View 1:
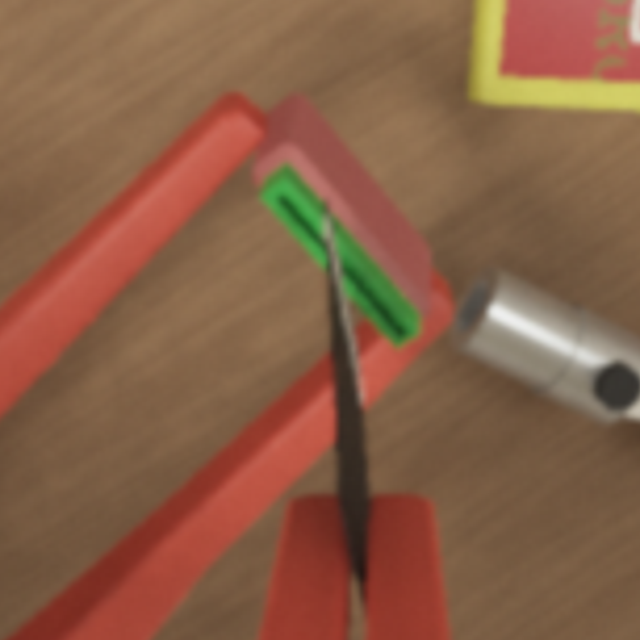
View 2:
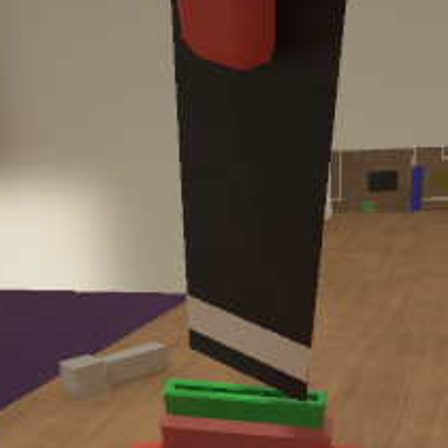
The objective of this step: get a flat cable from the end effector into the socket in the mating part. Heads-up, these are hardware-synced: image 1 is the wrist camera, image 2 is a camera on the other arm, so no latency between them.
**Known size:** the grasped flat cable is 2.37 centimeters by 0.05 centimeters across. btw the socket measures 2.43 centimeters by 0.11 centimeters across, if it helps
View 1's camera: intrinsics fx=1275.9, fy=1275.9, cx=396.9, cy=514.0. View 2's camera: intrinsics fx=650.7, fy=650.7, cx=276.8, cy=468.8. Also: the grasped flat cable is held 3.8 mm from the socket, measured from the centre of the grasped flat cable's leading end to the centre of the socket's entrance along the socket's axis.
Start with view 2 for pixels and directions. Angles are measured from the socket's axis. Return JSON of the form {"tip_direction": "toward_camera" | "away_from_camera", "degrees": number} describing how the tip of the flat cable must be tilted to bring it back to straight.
{"tip_direction": "away_from_camera", "degrees": 3}
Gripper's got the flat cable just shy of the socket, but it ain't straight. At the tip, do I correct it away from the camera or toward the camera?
Away
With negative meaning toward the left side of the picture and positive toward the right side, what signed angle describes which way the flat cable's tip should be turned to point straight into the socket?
+3°
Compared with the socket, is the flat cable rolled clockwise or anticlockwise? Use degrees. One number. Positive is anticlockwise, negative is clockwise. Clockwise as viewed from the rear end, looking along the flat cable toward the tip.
-29
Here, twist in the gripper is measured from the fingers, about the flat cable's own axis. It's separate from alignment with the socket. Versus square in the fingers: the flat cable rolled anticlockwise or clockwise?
Anticlockwise
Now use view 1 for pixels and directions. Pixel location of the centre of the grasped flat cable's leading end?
(342,286)
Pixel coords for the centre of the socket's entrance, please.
(343,269)
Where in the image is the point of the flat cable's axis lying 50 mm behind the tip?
(360,556)
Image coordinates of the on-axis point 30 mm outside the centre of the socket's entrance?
(332,408)
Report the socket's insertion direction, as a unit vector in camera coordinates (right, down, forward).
[0.01, -0.65, 0.76]
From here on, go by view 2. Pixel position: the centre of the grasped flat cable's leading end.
(245,373)
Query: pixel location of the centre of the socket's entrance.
(245,391)
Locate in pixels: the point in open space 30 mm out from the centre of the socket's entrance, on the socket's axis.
(237,220)
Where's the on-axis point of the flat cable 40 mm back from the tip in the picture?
(250,102)
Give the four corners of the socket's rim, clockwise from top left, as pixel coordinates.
(174,383), (317,395), (317,399), (173,387)
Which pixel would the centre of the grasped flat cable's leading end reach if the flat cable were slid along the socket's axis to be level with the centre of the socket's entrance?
(246,391)
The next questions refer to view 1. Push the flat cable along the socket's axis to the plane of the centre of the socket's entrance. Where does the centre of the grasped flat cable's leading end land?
(344,270)
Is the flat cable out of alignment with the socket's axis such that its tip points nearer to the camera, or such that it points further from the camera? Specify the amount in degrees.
Further, 1°
